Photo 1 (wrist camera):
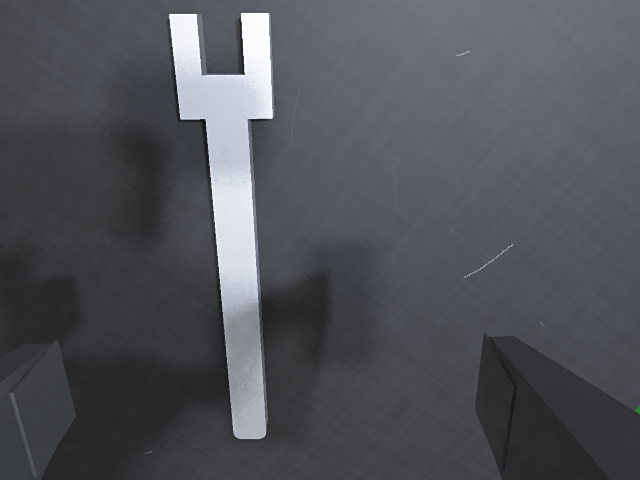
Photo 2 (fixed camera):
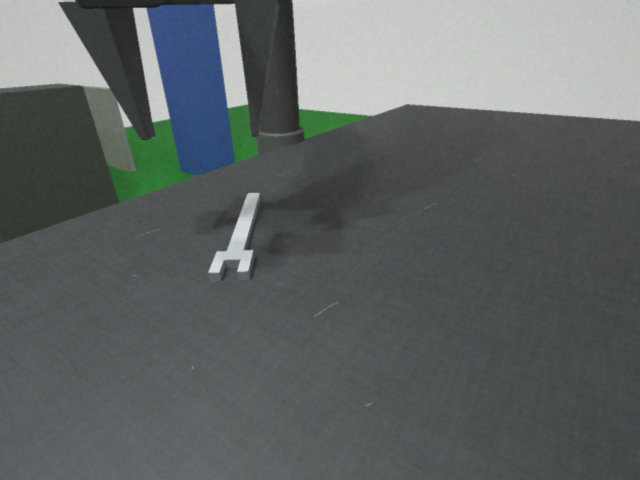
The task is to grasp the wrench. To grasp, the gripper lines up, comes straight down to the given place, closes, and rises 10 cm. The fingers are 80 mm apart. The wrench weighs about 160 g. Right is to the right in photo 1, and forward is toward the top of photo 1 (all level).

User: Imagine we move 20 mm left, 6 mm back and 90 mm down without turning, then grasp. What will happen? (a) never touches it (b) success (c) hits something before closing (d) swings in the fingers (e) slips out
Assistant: b

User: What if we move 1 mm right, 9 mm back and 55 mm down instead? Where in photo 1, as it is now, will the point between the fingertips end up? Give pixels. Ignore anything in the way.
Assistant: [293, 289]

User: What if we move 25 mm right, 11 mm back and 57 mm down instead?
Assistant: [371, 292]
